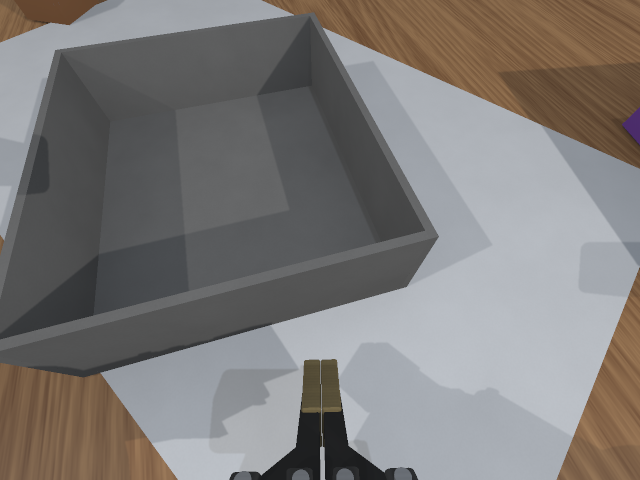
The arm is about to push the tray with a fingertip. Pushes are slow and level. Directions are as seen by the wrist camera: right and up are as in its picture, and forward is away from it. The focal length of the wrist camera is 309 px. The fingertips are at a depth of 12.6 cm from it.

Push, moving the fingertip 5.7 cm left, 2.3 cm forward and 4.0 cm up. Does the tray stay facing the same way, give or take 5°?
No

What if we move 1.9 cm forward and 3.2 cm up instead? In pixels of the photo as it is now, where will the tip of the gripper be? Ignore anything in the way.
(320, 292)

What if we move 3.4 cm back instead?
(321, 428)

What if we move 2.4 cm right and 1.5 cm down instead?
(379, 413)

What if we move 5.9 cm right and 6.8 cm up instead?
(465, 209)
